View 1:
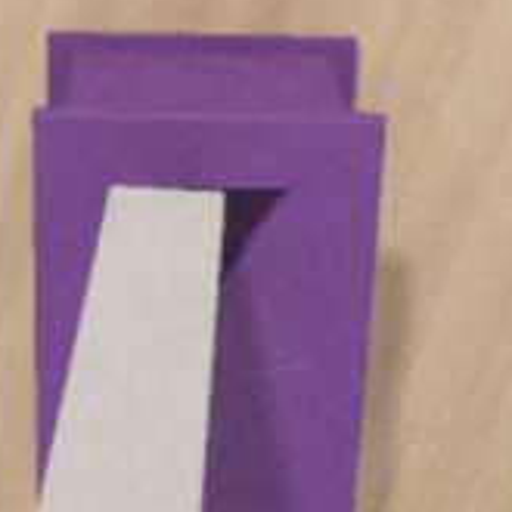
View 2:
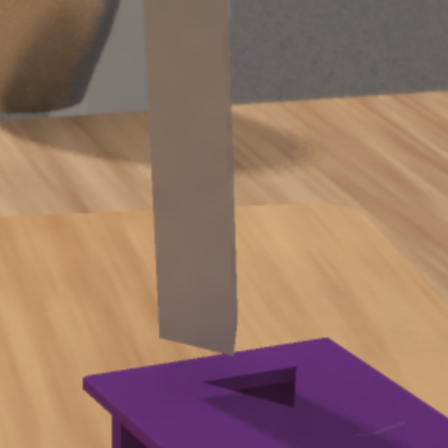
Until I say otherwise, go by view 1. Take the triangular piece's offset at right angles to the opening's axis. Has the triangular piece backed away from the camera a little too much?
No
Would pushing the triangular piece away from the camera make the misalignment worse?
No
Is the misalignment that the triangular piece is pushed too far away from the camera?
No
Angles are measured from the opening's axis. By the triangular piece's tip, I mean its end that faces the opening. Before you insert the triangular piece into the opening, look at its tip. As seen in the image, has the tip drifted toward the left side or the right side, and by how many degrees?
The right side, 5 degrees
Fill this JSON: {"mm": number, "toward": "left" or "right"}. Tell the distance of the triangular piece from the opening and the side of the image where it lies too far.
{"mm": 6.0, "toward": "left"}
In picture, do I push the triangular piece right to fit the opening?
Yes
